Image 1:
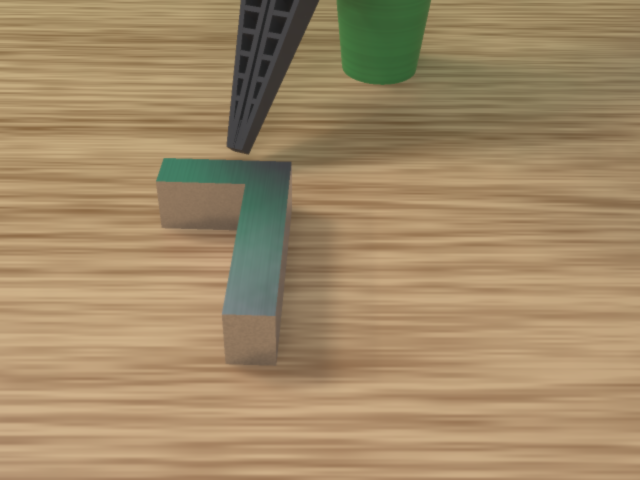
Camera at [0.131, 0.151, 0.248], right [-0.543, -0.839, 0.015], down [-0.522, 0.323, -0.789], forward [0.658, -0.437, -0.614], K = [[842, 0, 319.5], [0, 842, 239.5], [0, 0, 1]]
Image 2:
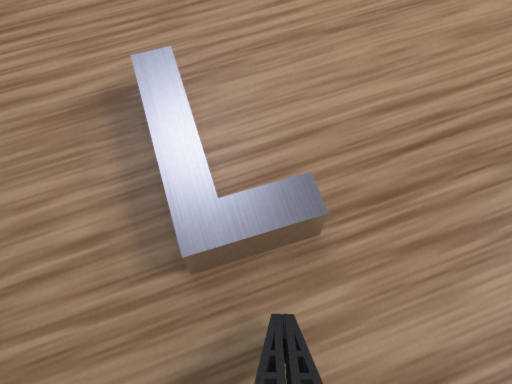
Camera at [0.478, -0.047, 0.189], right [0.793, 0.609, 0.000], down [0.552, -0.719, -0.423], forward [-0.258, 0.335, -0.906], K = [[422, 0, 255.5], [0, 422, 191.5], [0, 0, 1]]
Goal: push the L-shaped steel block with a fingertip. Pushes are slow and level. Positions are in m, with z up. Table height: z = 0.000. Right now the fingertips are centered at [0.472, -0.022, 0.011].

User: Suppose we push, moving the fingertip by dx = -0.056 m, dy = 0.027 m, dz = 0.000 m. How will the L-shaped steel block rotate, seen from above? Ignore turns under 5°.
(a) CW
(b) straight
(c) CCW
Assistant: b

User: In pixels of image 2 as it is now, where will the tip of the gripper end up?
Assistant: [217, 200]

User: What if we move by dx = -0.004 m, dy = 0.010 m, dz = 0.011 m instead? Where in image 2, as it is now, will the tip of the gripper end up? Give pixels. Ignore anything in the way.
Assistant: [291, 294]

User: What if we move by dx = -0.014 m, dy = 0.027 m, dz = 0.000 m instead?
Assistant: [291, 254]
